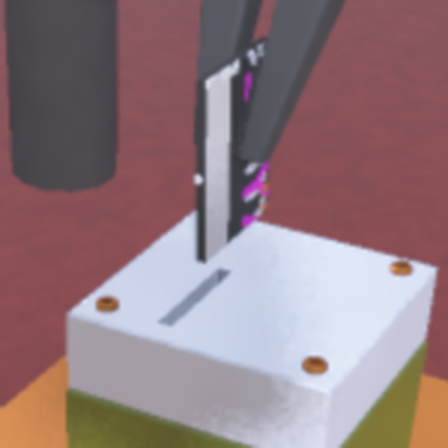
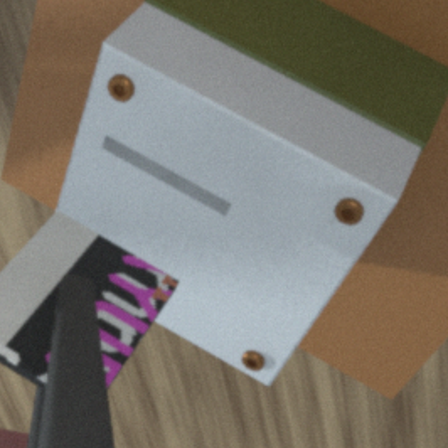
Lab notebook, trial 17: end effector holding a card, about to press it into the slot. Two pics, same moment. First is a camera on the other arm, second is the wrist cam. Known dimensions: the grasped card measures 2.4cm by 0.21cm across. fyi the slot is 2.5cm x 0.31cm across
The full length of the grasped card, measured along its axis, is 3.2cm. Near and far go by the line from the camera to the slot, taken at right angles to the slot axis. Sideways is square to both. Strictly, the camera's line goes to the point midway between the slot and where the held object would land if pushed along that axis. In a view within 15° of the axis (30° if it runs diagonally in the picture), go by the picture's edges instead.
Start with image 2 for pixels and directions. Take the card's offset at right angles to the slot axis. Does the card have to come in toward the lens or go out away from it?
in

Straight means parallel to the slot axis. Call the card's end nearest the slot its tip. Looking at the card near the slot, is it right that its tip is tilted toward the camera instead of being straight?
No

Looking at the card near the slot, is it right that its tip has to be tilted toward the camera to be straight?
Yes

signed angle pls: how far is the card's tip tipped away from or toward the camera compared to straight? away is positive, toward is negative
+1.9°
